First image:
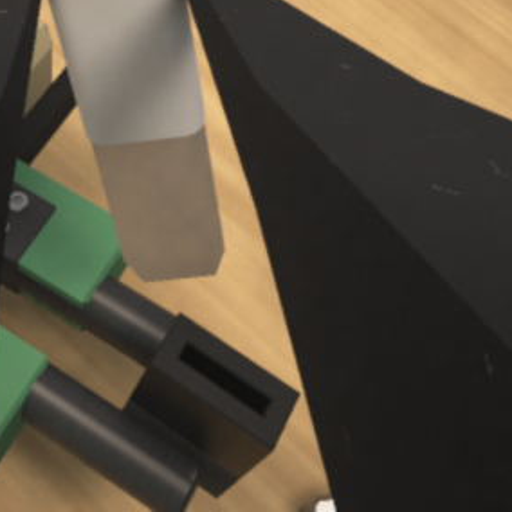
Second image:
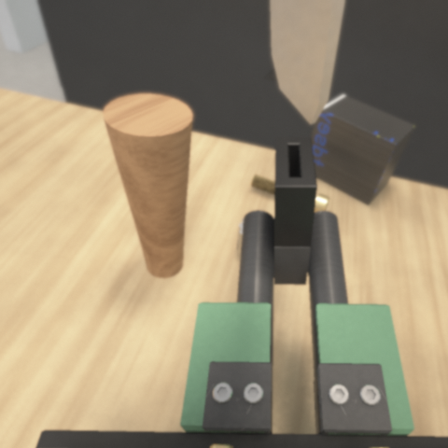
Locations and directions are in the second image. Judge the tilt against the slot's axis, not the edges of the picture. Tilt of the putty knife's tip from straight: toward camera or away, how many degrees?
Away, 21.5°
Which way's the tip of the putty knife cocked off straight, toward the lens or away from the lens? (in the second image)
Away
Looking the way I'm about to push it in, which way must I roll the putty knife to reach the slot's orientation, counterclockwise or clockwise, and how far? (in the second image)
Clockwise, 33.0°.
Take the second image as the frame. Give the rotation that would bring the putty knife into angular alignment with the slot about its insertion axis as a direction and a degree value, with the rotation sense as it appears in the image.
clockwise 33.0 deg
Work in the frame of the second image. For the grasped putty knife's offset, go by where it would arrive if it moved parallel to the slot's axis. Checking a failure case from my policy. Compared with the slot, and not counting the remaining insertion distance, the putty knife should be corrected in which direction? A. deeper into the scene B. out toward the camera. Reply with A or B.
A
